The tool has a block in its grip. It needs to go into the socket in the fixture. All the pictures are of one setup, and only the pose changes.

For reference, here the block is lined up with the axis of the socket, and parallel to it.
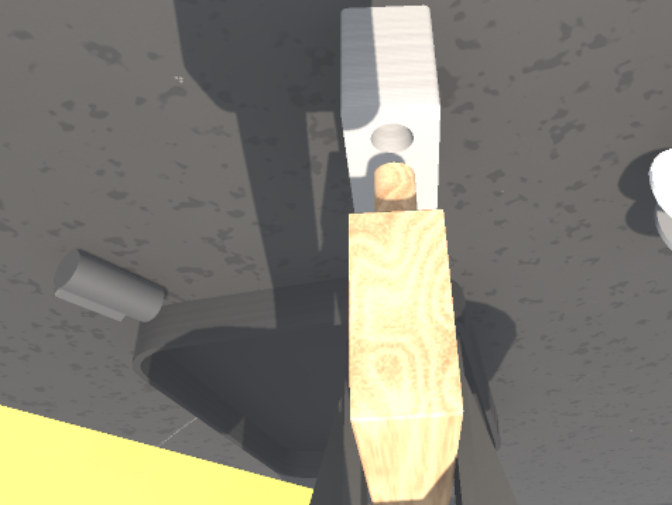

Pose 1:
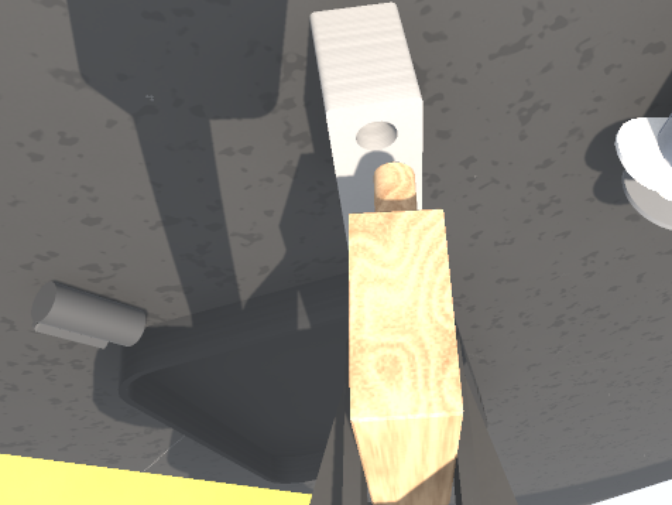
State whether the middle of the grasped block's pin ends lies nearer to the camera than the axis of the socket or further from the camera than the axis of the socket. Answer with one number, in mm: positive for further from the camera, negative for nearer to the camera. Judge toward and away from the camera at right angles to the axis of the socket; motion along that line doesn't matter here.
-2
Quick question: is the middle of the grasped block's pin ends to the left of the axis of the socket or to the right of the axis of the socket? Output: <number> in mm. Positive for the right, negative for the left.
2
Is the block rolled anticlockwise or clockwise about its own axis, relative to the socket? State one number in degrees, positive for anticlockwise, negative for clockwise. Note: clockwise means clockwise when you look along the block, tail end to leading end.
0.0
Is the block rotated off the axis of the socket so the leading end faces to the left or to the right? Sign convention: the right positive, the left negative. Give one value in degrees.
7.5
